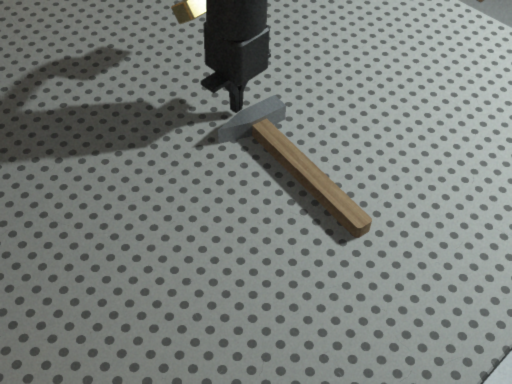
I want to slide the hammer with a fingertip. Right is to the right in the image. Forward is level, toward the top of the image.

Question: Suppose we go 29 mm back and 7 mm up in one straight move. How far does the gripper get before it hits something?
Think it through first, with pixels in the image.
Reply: Path of the gripper's tip: (236, 108) to (236, 121)
Height above the table: 8 mm to 15 mm
After 16 mm, a finger hits the hammer at (240, 117).
Answer: About 16 mm
